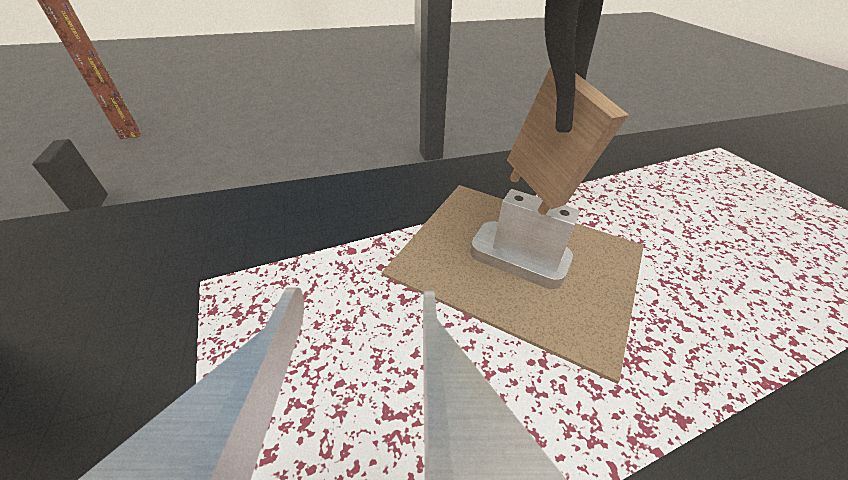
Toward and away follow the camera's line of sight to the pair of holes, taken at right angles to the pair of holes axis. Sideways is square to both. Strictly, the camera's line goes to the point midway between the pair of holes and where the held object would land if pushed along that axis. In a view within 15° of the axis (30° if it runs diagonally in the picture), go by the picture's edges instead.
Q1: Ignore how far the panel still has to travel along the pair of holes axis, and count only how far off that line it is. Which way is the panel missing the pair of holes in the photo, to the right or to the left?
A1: It's missing it to the left.
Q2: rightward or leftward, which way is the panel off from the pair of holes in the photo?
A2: leftward
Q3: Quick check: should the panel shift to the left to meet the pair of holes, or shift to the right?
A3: It should shift to the right.
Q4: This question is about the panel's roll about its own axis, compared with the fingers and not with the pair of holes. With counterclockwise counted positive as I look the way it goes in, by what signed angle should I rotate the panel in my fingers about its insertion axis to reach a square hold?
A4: 31°
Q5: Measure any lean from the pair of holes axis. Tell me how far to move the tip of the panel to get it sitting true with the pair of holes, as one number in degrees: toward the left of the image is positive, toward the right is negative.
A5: -12°
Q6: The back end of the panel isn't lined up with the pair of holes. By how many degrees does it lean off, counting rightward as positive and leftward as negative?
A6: +12°
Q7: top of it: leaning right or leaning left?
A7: right
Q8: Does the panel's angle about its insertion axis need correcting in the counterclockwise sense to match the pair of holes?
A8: Yes.
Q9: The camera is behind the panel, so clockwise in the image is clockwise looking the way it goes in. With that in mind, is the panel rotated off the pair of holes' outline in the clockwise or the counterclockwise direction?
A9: It's rotated off in the clockwise direction.
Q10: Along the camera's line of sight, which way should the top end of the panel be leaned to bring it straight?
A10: Away from the camera
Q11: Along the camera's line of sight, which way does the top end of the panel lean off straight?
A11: Toward the camera
